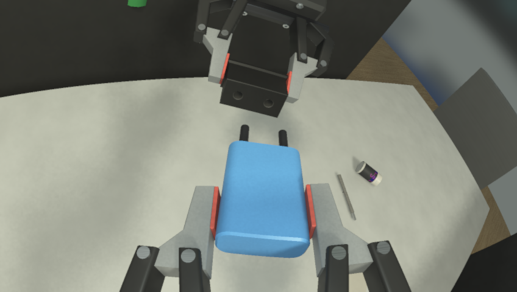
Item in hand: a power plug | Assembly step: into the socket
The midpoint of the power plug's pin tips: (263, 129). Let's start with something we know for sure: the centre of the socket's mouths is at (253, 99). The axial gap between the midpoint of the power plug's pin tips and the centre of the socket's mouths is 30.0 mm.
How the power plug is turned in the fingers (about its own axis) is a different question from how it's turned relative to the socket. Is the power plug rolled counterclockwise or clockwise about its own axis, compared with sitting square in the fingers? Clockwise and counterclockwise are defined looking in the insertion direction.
clockwise
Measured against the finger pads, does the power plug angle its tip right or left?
right
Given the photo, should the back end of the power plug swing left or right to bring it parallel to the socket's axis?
right
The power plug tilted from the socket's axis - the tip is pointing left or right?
right
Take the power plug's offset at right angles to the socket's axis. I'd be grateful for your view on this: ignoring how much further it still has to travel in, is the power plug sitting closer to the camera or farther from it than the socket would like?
closer
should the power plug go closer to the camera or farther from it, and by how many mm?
farther from the camera, 2 mm
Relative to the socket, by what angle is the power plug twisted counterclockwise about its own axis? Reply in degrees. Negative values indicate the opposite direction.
9.4
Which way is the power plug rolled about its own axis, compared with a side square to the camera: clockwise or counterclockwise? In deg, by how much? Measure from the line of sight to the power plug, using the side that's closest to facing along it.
clockwise, 9.0 degrees
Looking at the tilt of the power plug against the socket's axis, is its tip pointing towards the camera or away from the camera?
away
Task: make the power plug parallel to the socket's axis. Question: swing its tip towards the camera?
yes
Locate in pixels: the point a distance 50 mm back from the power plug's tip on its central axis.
(262, 212)
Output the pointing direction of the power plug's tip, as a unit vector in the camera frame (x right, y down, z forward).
[0.02, -0.65, 0.76]
